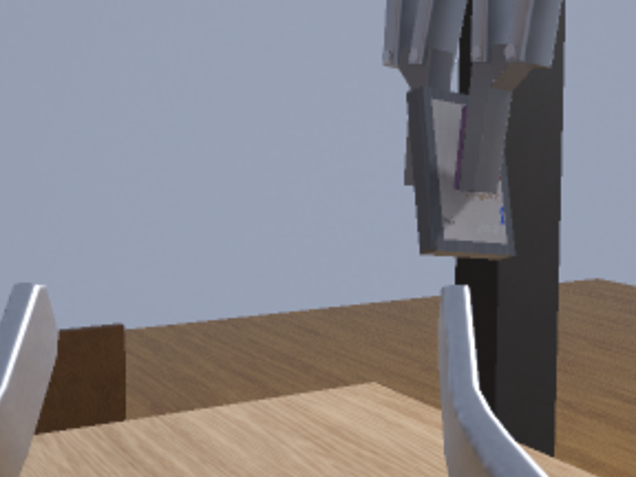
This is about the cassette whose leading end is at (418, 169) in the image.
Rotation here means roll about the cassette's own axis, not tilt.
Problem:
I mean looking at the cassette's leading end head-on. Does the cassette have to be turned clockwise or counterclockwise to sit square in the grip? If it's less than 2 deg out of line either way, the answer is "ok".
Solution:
clockwise

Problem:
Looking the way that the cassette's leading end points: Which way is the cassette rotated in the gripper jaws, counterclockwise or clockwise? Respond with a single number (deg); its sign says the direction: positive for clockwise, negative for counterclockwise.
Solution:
15.9

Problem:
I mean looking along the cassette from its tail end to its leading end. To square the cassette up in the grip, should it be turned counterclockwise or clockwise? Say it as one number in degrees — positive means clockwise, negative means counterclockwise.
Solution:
-15.9
